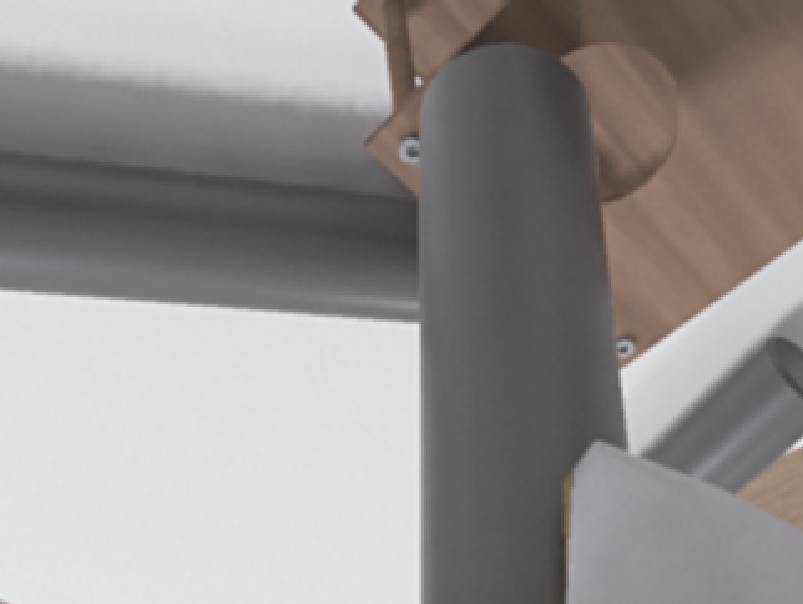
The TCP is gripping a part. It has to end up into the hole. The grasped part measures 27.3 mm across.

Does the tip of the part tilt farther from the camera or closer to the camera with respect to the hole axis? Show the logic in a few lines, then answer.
Tip at (505,119)
50 mm back along its center line: (519,369)
If it were straight, that would be at (557,321)
The difference has a component of 37.4 px farther from the camera
At about 5.87 px/mm, that's 37.4 / 5.87 = 6.4 mm
Its rear end leans asin(6.4 / 50) = 7° that way, so its tip points closer to the camera
Answer: Closer

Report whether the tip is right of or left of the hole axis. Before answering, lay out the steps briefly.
Tip at (505,119), hole at (599,129)
Gap along the axis ≈ 4.4 mm
Pushed straight in, it lands at (501,104)
Its miss has a component of 86.5 px left
Scale that way ≈ 6.19 px/mm
Offset = 86.5 / 6.19 = 14.0 mm
Answer: Left

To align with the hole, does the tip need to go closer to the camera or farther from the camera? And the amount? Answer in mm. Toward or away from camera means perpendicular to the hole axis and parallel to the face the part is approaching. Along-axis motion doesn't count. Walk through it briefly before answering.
Tip at (505,119), hole at (599,129)
Gap along the axis ≈ 4.4 mm
Pushed straight in, it lands at (501,104)
Its miss has a component of 59.4 px closer to the camera
Scale that way ≈ 5.8 px/mm
Offset = 59.4 / 5.8 = 10.2 mm
Answer: Farther, 10.2 mm

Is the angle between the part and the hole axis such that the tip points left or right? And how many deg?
Right, 8 degrees
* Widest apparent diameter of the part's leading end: 152 px
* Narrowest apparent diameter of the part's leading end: 134 px
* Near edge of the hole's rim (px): (578,49)
